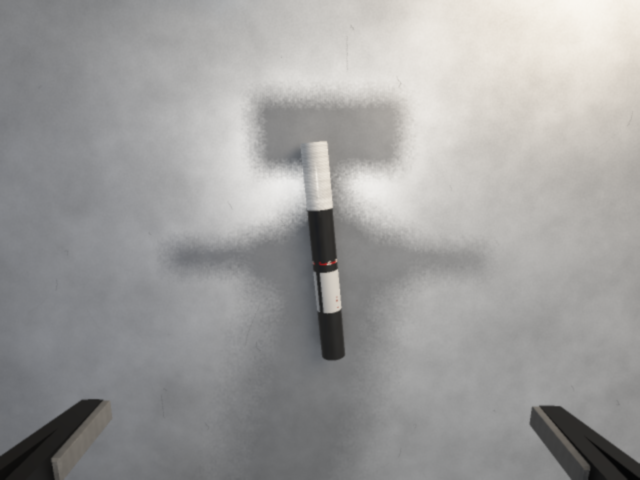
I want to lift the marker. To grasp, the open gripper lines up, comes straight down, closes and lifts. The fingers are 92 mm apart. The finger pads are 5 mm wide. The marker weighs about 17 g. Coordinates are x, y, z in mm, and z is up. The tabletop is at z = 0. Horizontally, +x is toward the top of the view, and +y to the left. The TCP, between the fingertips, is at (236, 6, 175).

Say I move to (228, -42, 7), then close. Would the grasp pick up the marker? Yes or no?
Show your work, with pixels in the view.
Open fingertips: (324, 254) and (468, 256)
Their height above the table: 7 mm
Way in: a finger hits the marker at (323, 255).
Answer: No
